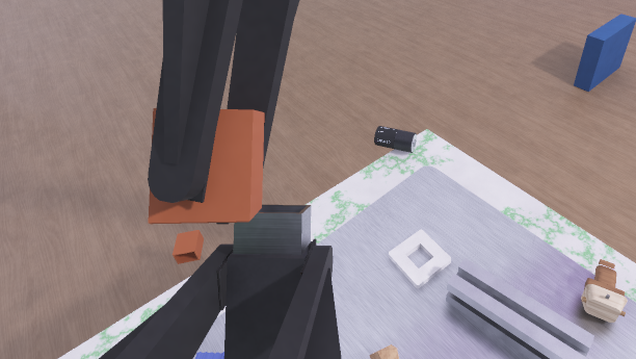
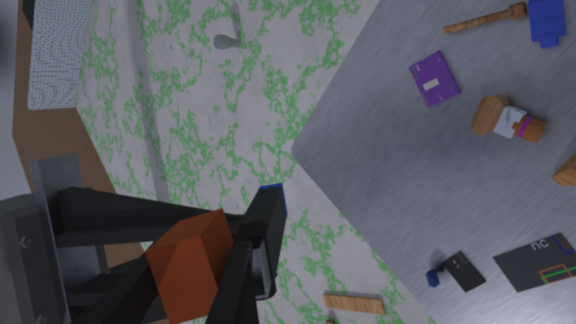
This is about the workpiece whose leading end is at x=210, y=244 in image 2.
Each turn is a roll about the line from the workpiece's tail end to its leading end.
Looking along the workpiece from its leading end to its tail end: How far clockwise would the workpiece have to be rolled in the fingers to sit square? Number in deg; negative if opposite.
-17.9
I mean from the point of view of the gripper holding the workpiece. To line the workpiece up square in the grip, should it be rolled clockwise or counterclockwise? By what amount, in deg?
17.9° clockwise
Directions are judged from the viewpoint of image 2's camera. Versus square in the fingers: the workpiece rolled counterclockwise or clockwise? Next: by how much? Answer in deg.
17.9° counterclockwise
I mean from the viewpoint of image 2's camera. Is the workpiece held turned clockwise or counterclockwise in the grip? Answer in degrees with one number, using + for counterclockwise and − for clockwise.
17.9
